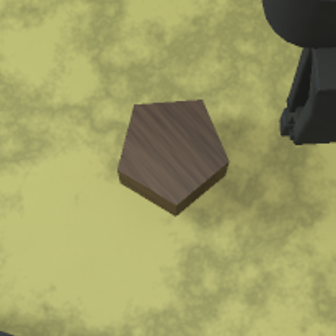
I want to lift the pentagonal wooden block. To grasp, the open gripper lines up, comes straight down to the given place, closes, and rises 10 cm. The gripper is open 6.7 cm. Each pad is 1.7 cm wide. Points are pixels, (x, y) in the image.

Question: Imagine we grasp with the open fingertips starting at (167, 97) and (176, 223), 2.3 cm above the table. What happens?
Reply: It's held firmly, and lifts cleanly.
